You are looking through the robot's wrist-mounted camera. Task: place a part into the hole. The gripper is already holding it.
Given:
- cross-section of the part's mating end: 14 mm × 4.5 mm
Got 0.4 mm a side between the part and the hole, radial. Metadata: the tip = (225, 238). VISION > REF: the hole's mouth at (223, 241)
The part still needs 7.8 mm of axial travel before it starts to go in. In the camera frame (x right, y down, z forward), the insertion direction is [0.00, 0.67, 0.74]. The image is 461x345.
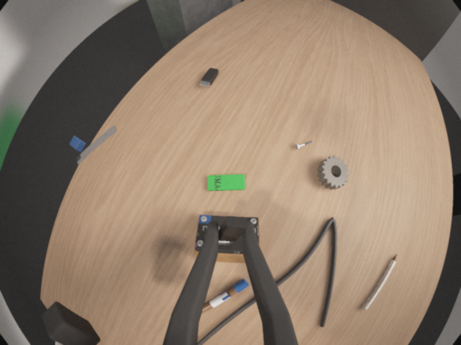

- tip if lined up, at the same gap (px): (223, 238)
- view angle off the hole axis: 20°

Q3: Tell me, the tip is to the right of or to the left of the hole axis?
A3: right

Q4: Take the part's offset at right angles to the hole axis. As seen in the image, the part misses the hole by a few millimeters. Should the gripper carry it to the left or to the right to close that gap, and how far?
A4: To the left, 1.8 mm
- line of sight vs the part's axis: 23°
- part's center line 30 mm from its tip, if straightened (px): (224, 225)
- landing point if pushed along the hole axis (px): (225, 241)
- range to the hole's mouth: 17.3 cm

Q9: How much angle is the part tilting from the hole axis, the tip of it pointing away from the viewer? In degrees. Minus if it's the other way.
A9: 2

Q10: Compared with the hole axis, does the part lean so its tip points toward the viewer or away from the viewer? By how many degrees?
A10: away, 2°

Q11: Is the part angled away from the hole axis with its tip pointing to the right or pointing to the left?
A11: left
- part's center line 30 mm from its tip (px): (233, 226)
